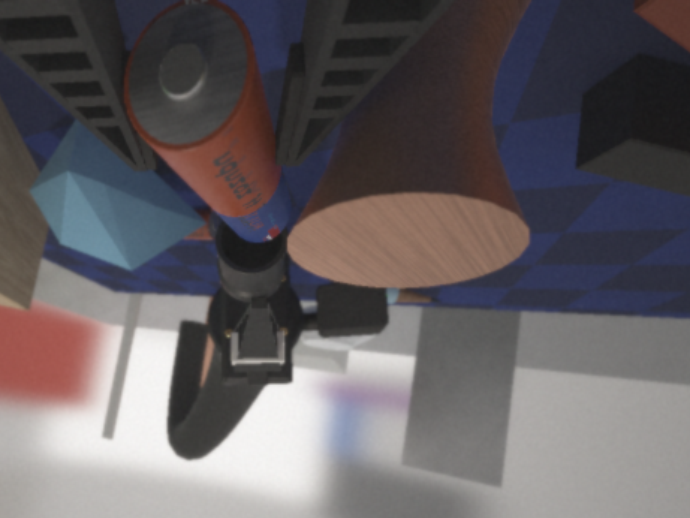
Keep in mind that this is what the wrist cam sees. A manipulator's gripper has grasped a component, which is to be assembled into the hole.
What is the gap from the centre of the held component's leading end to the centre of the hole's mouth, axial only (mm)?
9
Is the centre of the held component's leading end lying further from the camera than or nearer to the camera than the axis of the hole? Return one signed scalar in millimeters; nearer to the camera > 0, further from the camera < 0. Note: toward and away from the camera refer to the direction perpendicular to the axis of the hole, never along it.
-6
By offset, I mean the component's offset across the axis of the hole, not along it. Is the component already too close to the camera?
No
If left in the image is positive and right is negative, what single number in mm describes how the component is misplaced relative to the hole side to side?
-2 mm
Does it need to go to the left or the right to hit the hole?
left
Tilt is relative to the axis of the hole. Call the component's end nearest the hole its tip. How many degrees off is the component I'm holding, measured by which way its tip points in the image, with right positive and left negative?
10°
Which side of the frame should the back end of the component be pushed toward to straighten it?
Right
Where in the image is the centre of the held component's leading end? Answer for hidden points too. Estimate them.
[259, 210]
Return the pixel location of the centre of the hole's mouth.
[251, 238]
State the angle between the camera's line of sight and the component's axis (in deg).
18
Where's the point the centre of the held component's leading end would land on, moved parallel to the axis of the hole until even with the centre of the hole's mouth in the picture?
[258, 223]
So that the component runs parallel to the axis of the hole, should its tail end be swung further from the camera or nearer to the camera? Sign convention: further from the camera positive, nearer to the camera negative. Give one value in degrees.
13
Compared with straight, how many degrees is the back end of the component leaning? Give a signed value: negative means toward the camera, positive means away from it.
-13°
